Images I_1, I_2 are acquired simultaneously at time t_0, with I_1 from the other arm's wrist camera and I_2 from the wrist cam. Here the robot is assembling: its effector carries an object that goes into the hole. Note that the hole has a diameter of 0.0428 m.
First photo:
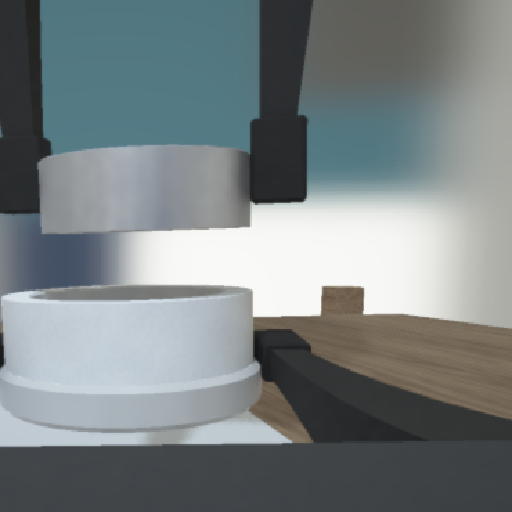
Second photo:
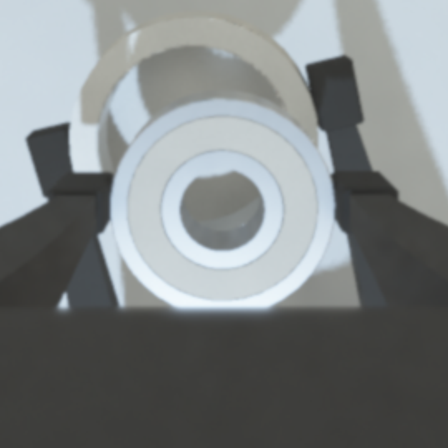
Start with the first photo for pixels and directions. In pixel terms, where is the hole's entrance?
[126, 292]
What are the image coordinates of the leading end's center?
[145, 230]
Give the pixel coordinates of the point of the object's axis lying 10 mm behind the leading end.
[144, 180]
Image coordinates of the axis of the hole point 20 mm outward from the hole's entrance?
[124, 200]
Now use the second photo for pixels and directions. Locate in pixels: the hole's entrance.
[193, 144]
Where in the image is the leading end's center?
[222, 192]
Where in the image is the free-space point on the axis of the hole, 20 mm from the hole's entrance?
[190, 161]
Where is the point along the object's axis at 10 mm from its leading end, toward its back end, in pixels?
[222, 205]
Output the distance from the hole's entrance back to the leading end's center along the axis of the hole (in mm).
13.2 mm
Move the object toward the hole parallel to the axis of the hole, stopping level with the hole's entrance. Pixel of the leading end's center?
[222, 179]
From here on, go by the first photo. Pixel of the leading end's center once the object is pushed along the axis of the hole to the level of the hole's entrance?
[147, 294]
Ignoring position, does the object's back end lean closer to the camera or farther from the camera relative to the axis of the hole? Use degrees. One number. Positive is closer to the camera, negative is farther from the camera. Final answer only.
+1
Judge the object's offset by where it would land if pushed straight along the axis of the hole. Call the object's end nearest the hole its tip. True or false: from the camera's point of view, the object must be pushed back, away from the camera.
True
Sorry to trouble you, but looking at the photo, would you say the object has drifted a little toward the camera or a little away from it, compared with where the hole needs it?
toward
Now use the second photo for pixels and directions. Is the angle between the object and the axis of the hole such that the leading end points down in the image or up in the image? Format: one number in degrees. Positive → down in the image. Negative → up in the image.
-1
